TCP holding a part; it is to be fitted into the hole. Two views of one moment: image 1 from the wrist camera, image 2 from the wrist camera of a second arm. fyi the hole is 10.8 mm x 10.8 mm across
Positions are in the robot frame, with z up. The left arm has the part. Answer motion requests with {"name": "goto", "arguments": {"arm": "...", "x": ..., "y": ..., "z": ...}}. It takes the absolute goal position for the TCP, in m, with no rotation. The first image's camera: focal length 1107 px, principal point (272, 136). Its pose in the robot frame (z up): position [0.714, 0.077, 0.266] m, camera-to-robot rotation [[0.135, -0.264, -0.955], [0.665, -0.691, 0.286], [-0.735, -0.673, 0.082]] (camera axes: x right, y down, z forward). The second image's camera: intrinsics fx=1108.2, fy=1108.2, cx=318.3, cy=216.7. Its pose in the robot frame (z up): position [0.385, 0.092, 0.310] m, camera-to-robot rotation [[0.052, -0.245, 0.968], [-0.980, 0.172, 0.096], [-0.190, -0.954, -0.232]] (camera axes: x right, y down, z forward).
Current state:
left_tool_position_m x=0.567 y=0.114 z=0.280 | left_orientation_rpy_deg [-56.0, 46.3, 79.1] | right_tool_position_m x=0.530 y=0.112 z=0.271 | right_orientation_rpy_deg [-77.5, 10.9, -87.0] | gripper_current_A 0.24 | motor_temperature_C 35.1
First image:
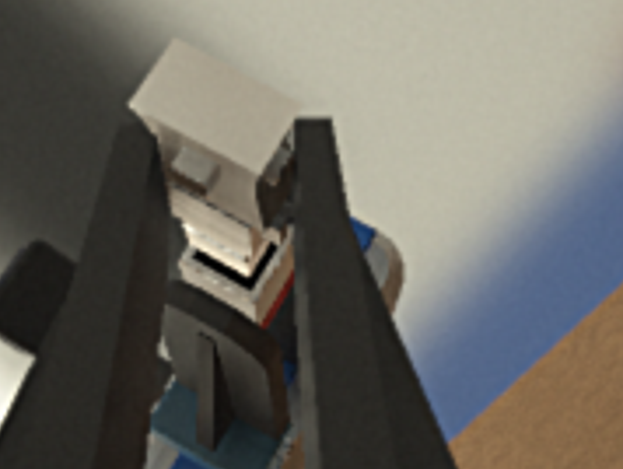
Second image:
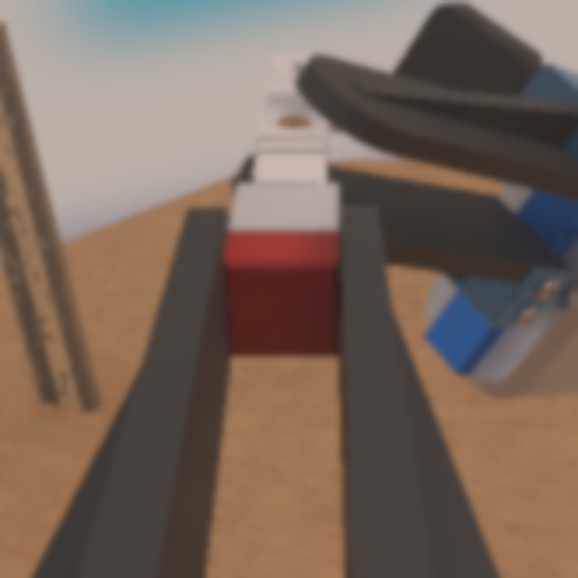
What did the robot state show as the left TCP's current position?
x=0.567 y=0.114 z=0.280
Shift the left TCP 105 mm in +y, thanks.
{"name": "goto", "arguments": {"arm": "left", "x": 0.567, "y": 0.219, "z": 0.280}}
